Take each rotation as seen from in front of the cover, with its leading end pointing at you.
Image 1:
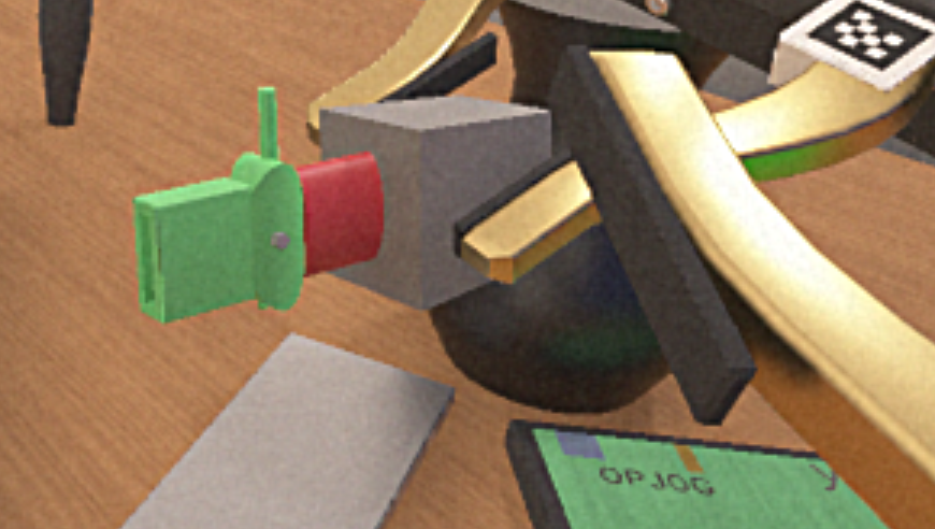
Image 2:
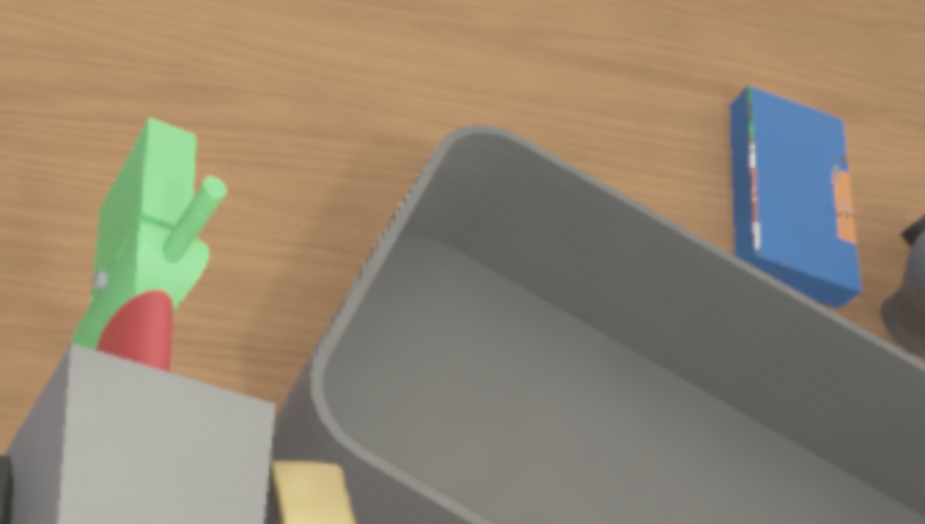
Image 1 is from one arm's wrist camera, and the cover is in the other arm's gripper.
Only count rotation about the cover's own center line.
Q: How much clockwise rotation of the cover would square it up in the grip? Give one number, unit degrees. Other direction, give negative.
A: 22

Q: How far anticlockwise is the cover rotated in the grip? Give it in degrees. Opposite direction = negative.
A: 22
